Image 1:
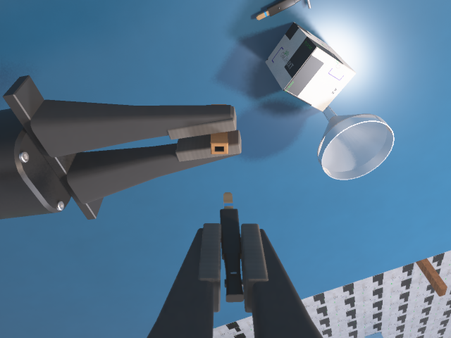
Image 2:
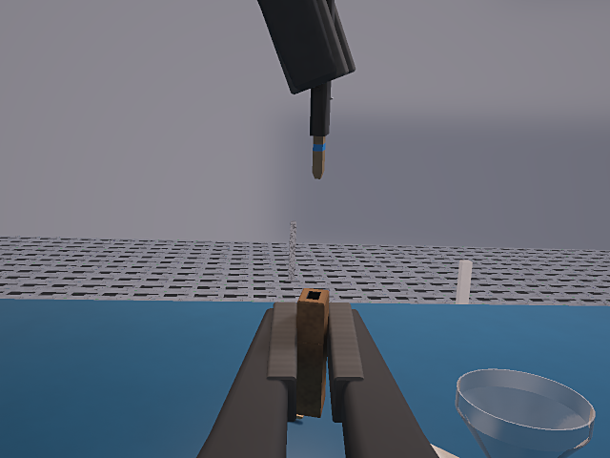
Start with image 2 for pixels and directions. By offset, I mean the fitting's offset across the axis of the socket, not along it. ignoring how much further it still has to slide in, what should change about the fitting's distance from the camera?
make it closer
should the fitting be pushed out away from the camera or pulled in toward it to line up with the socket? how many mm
pulled in toward the camera, 3.2 mm
